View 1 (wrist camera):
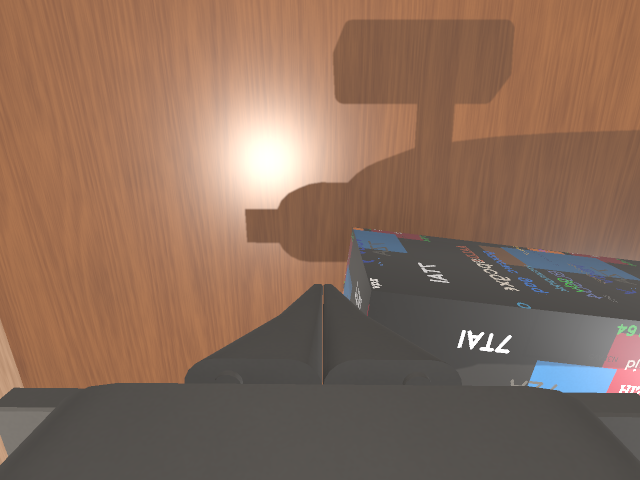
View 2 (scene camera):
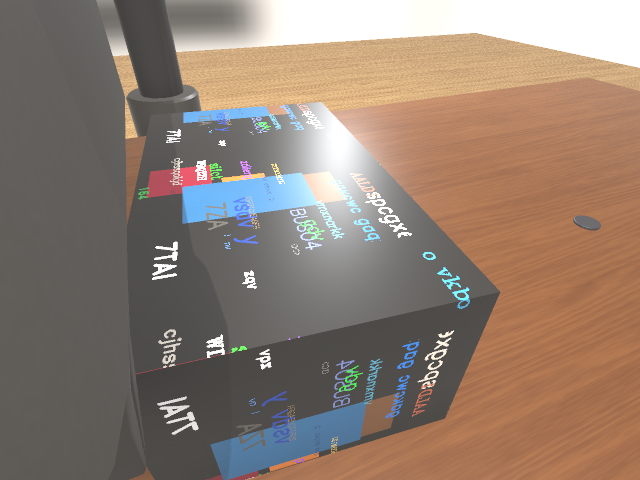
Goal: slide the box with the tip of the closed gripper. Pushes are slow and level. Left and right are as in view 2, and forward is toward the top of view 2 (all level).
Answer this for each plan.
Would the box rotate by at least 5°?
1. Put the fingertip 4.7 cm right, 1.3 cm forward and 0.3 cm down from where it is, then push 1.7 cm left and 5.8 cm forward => No
